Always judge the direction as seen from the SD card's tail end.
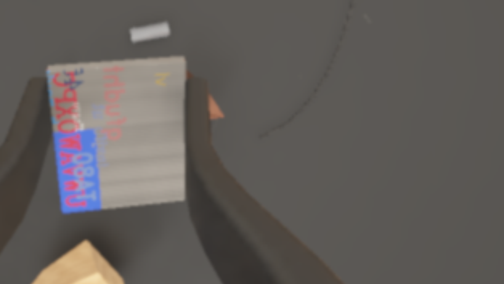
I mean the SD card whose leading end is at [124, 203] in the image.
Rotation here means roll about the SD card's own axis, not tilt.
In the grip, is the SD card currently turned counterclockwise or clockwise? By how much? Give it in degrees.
8.0 degrees counterclockwise

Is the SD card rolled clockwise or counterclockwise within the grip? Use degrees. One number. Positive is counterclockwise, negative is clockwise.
8.0
